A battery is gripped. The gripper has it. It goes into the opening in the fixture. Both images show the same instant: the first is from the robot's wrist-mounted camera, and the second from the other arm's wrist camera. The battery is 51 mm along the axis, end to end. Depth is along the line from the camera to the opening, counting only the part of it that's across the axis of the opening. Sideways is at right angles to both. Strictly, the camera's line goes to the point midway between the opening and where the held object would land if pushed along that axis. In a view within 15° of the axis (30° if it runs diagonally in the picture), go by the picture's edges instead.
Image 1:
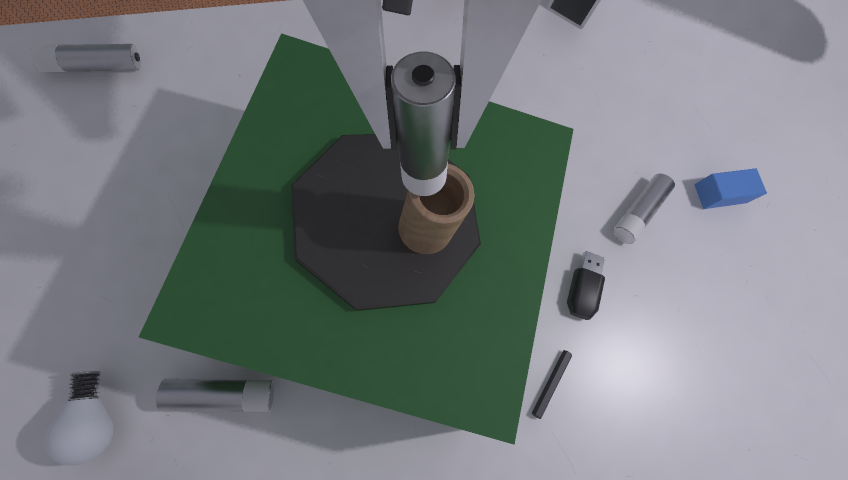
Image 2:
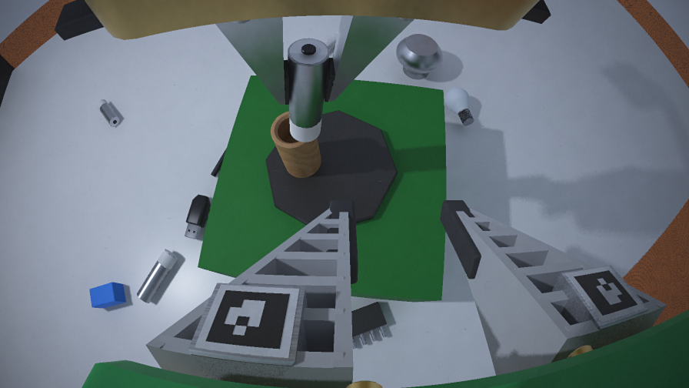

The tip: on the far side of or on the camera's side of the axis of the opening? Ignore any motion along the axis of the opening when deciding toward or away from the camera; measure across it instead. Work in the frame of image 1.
far side
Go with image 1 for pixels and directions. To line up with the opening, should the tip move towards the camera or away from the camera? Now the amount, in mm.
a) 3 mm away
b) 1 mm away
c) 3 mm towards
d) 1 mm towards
d
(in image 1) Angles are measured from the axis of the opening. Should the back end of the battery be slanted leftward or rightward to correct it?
It should be slanted rightward.
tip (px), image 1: (424, 175)
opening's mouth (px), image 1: (442, 191)
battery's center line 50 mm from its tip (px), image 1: (423, 77)
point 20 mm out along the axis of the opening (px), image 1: (455, 163)
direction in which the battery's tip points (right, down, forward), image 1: [0.00, 0.31, 0.95]
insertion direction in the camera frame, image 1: [-0.15, 0.30, 0.94]
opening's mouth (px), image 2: (292, 128)
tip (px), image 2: (305, 129)
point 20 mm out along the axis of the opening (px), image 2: (284, 103)
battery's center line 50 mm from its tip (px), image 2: (308, 50)
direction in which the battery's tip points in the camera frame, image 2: [-0.13, 0.36, 0.92]
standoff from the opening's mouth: 3 mm
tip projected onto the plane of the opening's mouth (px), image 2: (306, 132)
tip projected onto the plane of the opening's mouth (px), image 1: (422, 179)
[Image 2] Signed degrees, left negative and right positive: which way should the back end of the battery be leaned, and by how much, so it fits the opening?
-9°
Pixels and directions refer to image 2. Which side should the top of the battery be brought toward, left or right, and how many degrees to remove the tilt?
Left, 9°
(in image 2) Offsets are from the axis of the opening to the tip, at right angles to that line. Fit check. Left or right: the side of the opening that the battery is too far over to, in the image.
Right
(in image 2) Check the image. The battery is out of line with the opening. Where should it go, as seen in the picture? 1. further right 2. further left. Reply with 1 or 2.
2
